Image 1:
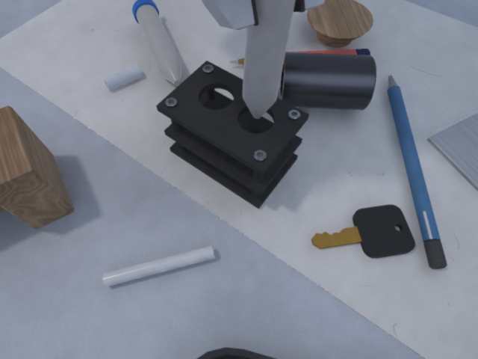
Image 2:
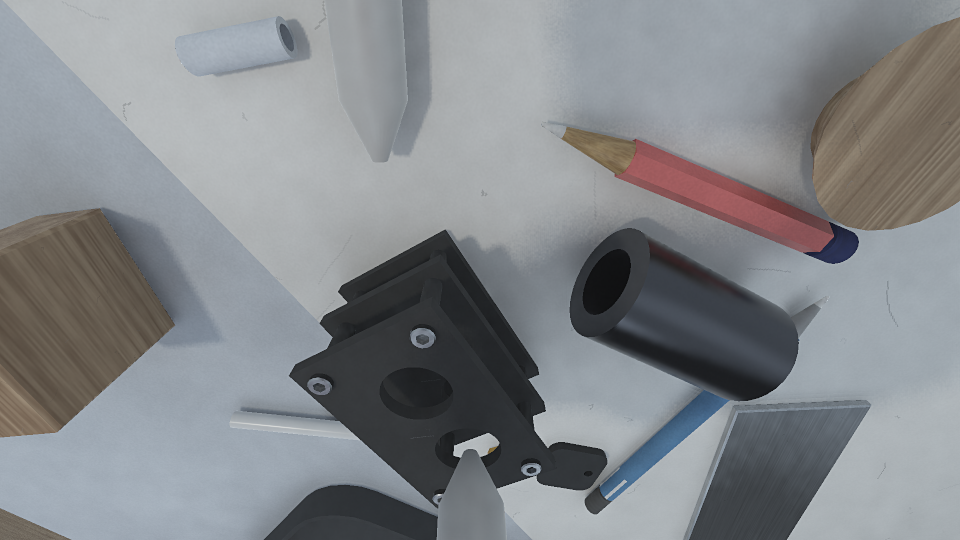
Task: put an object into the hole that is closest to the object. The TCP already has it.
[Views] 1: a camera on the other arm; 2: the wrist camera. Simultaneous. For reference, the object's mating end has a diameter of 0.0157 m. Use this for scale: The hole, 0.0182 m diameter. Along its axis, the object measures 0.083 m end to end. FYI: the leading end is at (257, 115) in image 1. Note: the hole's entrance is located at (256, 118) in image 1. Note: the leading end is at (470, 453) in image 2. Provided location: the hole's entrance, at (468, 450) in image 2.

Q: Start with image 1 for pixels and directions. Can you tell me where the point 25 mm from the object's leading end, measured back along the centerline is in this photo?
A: (261, 76)
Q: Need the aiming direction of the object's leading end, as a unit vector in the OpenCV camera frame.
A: [-0.04, 0.50, 0.87]
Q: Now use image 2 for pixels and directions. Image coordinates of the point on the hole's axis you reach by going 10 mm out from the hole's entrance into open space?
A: (467, 486)
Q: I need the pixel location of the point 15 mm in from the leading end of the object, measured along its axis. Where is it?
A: (471, 511)
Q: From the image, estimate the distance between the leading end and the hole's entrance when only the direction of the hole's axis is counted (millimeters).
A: 1
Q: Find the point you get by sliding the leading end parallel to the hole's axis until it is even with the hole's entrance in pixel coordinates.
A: (470, 449)
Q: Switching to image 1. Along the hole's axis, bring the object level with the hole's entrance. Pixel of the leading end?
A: (256, 117)
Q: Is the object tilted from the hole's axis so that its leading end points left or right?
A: Left
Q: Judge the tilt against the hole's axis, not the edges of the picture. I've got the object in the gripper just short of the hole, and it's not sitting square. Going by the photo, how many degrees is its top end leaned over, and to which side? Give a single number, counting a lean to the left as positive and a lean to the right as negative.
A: -2°
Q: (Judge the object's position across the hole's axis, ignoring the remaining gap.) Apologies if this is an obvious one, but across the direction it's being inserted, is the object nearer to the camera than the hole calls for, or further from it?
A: further
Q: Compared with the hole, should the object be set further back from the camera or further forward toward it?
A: Further forward
